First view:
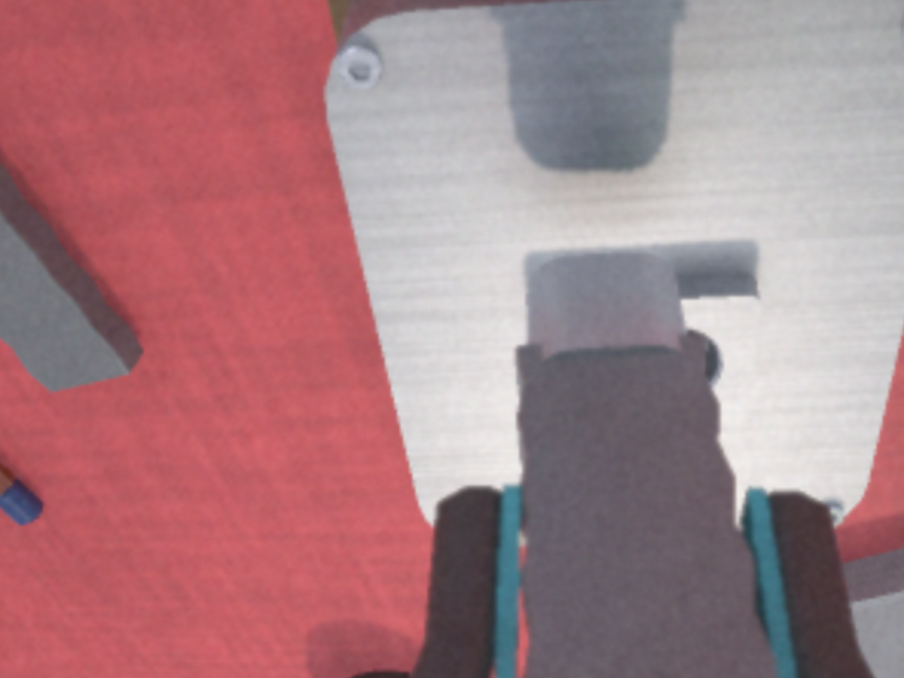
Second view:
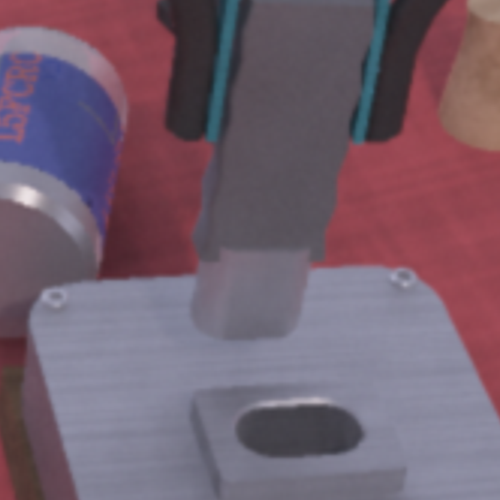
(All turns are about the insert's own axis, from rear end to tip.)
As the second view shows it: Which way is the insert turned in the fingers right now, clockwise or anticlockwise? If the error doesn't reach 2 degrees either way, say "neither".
Anticlockwise
